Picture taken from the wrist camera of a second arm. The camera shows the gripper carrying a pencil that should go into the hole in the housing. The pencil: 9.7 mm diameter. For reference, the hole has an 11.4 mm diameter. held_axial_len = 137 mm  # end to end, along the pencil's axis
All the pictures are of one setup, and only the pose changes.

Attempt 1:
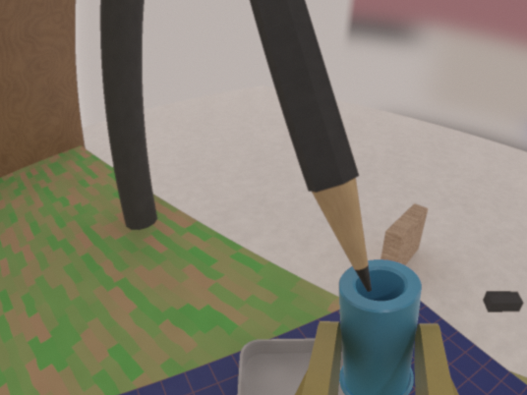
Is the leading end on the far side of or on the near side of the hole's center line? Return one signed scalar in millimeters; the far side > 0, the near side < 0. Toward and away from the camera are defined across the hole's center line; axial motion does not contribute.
-9.9

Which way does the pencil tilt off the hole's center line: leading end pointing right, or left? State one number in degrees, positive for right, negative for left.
18

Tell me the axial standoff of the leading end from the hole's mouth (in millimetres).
5.9 mm

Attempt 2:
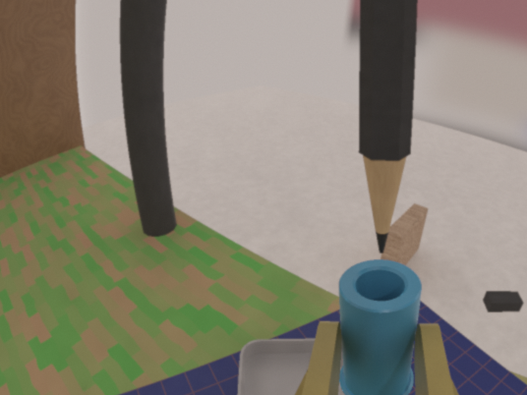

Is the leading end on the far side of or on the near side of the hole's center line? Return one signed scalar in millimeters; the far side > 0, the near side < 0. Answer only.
0.0

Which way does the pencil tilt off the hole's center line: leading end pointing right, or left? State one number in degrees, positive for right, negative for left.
0

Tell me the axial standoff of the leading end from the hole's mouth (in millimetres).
8.4 mm

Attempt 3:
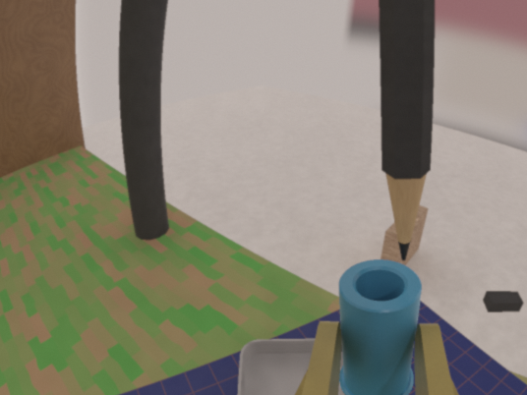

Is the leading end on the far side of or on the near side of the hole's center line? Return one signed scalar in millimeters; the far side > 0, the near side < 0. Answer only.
3.6

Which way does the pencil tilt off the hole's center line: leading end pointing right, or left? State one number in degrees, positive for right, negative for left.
2

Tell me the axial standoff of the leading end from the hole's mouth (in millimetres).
4.3 mm

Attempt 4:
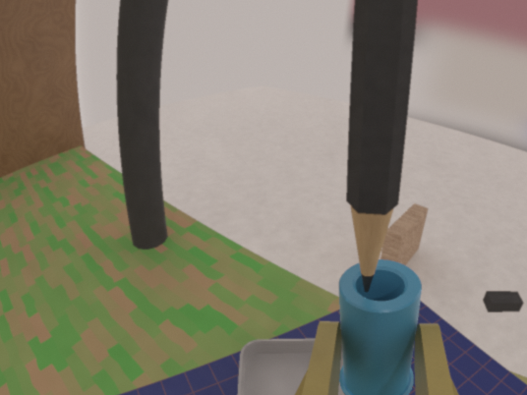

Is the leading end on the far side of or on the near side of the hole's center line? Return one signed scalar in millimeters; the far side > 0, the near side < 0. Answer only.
-3.3

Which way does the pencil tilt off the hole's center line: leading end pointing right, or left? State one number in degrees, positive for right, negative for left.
-3

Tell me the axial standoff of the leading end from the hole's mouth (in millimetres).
0.2 mm

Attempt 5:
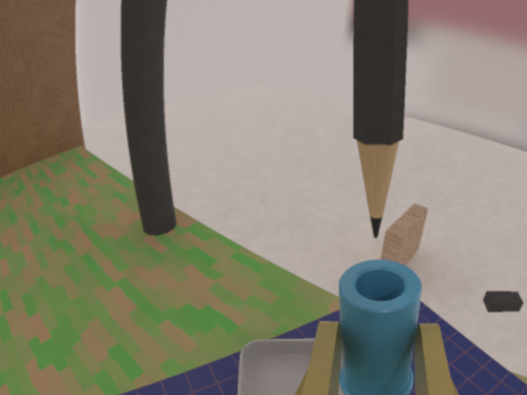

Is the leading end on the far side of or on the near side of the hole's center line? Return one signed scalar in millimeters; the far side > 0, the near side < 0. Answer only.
2.9

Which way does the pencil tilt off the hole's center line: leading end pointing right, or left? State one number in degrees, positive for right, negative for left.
0

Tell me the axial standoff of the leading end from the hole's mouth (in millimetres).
10.4 mm

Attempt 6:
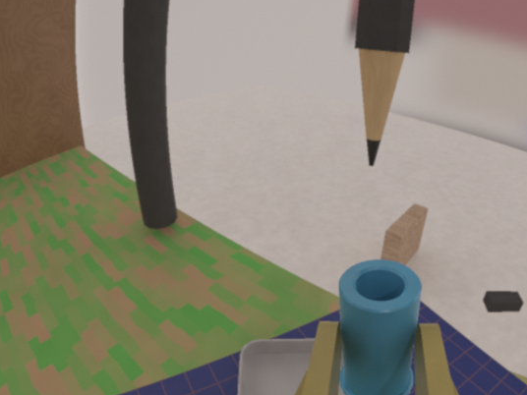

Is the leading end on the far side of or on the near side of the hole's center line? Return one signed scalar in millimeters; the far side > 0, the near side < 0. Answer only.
1.8

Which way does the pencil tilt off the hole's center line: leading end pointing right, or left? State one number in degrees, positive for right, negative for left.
-4

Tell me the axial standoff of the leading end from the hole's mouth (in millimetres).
27.3 mm

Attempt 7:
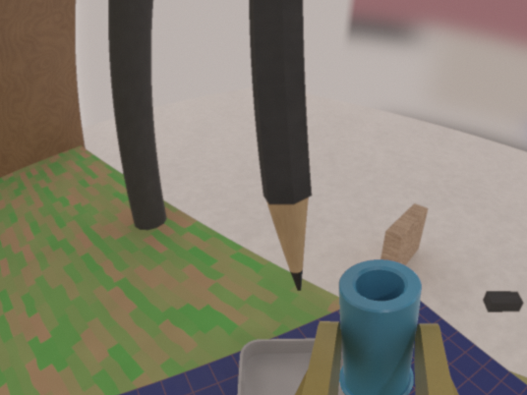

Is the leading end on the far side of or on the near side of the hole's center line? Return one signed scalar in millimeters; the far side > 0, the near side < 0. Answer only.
-2.5

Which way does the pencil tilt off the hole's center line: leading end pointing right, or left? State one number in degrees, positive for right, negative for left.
1

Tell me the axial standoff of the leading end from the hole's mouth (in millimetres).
1.0 mm

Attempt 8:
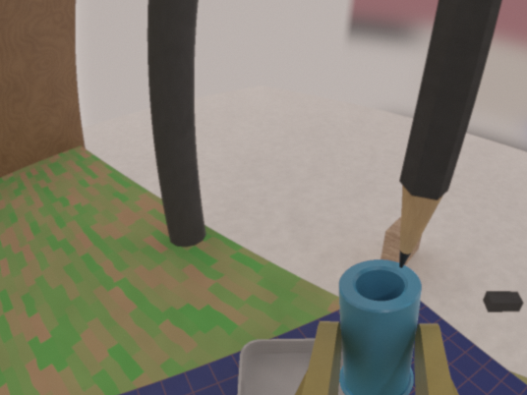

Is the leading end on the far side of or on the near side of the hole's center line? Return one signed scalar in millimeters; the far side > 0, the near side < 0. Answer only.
2.4

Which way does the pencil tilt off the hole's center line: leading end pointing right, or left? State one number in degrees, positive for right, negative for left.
-8

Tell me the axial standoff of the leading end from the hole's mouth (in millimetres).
3.0 mm
